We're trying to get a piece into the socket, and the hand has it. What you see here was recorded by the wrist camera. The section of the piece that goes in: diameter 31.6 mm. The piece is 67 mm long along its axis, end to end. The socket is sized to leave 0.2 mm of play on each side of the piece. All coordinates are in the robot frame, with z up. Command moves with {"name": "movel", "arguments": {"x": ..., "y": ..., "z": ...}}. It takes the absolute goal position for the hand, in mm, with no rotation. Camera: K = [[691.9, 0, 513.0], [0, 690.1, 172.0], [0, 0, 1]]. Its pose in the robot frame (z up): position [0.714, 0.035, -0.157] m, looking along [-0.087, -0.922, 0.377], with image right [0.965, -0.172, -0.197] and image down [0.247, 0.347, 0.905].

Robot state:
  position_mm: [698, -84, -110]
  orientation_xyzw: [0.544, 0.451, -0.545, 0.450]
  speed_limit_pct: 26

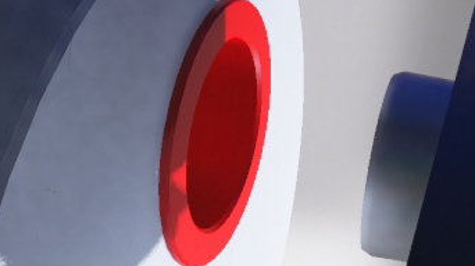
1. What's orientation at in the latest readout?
[0.544, 0.451, -0.545, 0.450]
